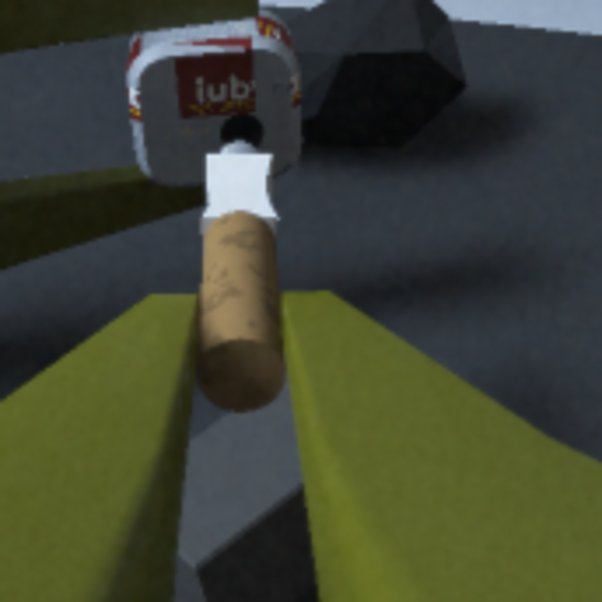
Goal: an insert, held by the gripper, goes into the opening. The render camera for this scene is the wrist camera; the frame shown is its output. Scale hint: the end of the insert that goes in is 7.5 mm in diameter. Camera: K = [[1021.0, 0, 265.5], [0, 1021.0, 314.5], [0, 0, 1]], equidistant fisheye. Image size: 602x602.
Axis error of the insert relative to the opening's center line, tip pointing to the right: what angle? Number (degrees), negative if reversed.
3
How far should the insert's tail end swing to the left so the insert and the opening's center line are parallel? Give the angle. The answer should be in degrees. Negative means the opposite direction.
-3
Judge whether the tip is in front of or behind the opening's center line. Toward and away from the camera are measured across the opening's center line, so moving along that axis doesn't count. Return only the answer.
In front
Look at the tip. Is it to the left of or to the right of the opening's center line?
Left
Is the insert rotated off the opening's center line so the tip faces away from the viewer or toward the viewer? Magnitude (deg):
9 deg away
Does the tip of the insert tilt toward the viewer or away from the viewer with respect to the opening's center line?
Away
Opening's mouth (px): [242, 133]
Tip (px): [239, 161]
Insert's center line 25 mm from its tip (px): [239, 221]
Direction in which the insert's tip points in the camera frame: [-0.03, -0.50, 0.87]
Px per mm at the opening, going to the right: 5.1
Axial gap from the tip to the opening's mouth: 22.7 mm
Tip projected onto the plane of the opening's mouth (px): [231, 102]
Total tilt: 10 deg
